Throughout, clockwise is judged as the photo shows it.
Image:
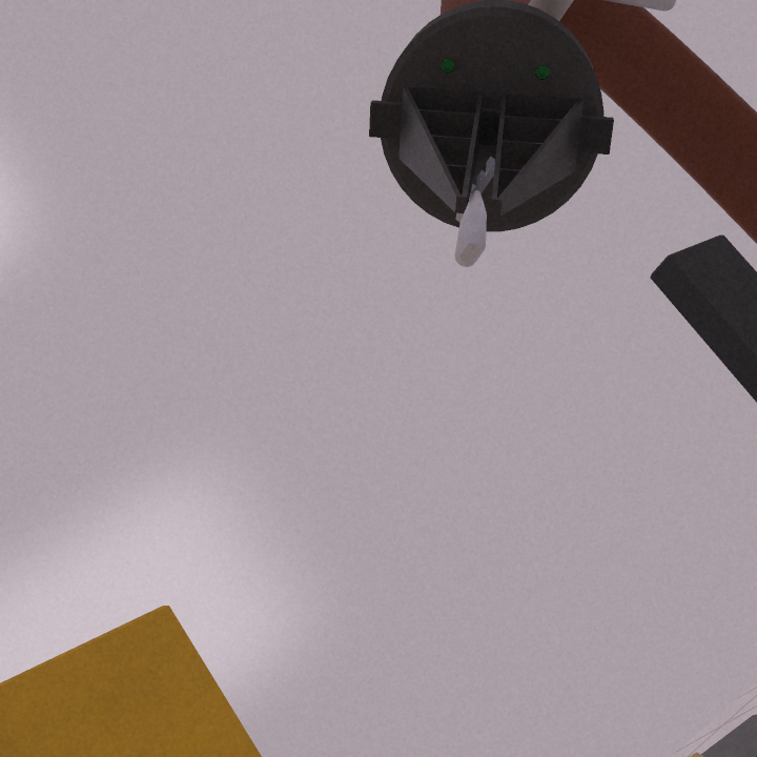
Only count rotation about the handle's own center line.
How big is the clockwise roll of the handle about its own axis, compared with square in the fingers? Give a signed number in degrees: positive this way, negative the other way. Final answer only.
29.7
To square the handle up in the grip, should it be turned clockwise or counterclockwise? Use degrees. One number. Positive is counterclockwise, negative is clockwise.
29.7
